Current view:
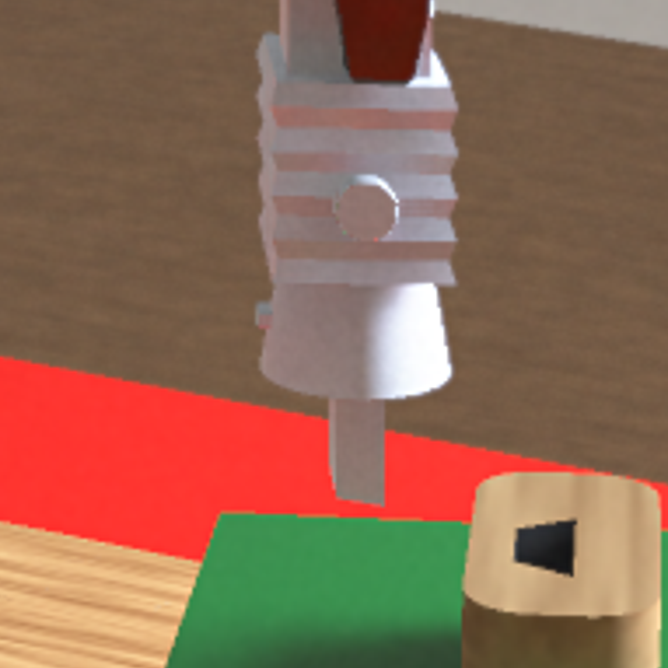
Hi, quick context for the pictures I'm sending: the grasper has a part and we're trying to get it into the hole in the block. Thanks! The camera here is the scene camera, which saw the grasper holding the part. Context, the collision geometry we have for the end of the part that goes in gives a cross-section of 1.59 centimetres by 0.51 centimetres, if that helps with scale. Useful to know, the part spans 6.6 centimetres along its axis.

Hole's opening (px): [544, 545]
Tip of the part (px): [355, 484]
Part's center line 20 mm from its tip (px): [355, 312]
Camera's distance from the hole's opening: 36.7 cm
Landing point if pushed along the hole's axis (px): [355, 553]
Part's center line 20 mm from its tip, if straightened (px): [356, 312]
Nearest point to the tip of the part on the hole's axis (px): [546, 478]
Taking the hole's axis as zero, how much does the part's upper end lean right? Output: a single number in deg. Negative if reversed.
0
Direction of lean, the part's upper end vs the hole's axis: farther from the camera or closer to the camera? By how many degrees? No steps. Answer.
0°
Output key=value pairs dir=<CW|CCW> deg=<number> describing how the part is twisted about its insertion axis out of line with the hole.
dir=CCW deg=9
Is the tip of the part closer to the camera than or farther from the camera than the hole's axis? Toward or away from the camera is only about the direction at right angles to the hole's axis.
Closer
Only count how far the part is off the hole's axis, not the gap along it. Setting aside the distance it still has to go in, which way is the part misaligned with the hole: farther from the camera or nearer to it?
Nearer
